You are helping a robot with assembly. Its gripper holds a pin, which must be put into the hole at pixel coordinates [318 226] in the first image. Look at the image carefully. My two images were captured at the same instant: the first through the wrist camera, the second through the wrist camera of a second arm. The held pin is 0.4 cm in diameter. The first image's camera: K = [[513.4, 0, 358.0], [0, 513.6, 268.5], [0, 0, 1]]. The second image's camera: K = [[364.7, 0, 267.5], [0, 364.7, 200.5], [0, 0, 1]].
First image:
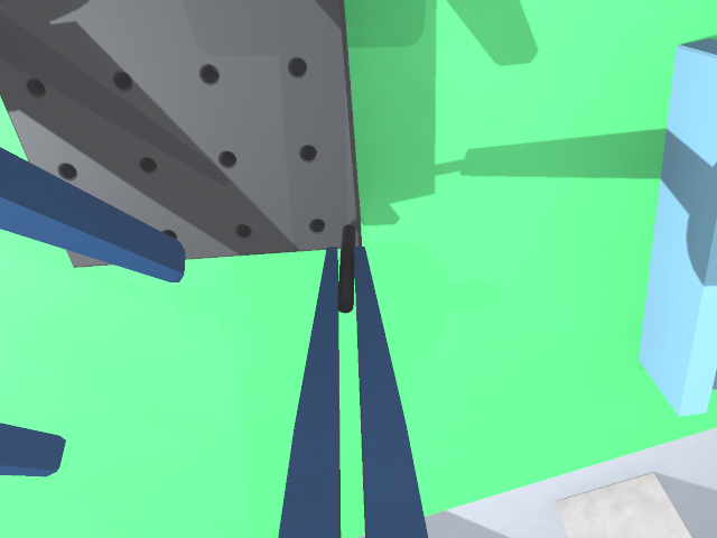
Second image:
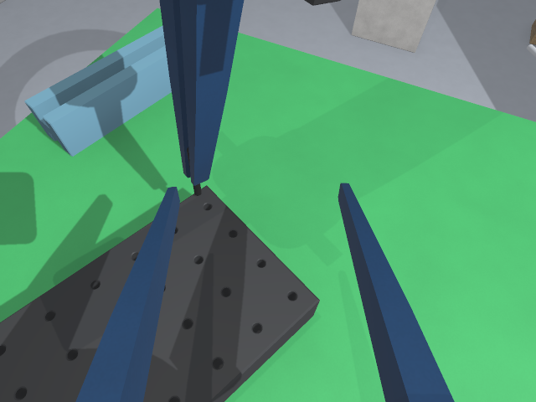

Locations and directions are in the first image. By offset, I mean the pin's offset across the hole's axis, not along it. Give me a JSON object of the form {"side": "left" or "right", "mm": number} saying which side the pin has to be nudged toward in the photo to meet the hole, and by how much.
{"side": "left", "mm": 9}
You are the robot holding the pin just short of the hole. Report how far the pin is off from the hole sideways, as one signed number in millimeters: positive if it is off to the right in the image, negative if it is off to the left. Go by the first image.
+9 mm
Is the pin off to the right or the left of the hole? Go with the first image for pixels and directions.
It's off to the right.
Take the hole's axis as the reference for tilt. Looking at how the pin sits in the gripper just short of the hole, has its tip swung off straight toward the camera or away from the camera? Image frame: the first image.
Its tip has swung 2° toward the camera.
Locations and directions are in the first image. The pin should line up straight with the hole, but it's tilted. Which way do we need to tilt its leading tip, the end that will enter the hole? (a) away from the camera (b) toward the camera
a
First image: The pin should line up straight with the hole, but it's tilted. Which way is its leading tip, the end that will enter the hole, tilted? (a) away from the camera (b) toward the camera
b
